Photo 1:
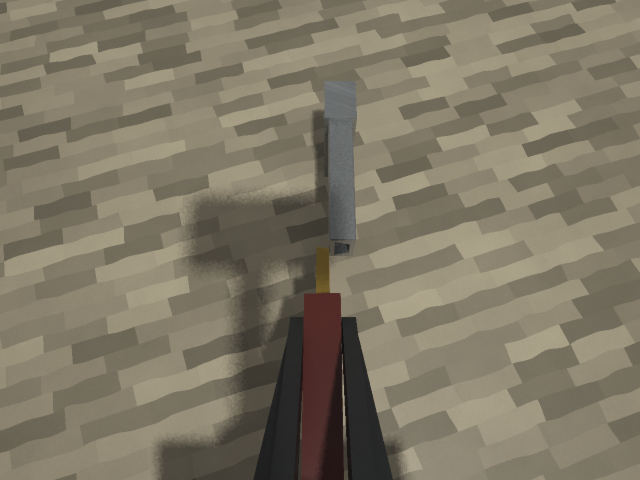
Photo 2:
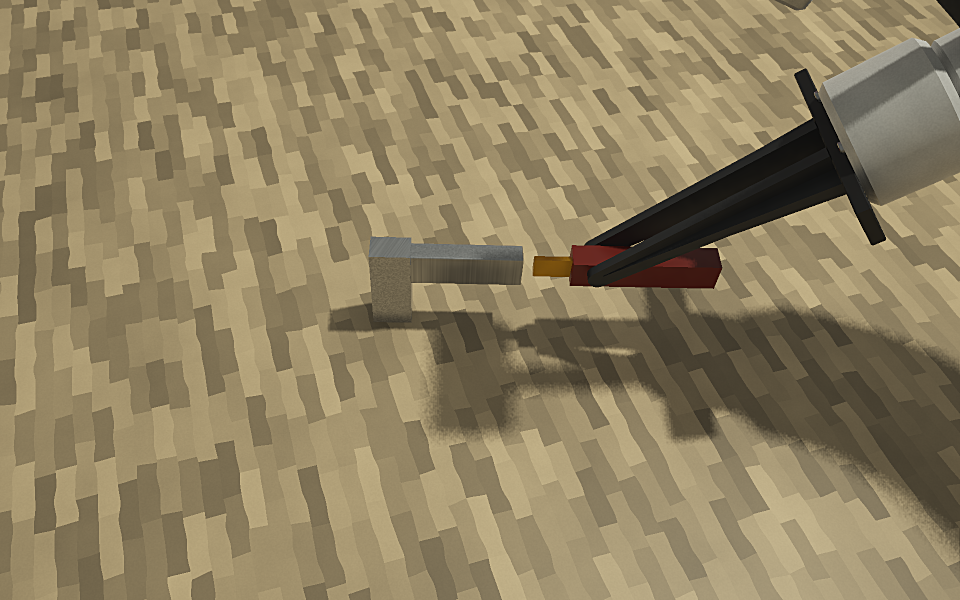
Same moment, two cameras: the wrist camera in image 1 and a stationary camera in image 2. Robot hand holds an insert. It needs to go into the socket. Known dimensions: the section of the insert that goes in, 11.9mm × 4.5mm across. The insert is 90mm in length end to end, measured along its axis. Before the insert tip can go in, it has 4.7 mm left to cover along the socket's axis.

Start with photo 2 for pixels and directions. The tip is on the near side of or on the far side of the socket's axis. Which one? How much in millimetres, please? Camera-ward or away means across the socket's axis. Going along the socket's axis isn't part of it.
11.4 mm to the near side
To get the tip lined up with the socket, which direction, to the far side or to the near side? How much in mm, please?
11.4 mm to the far side
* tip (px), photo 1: (323, 252)
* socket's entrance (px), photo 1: (341, 248)
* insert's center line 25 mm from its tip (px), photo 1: (323, 317)
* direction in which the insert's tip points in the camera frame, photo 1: [0.00, -0.92, 0.39]
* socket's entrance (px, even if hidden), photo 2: (521, 265)
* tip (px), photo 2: (533, 264)
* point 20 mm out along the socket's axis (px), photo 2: (561, 266)
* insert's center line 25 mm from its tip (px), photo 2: (584, 265)
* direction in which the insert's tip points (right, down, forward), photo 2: [-1.00, -0.02, -0.04]
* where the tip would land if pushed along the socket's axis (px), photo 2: (523, 264)
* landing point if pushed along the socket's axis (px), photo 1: (323, 240)
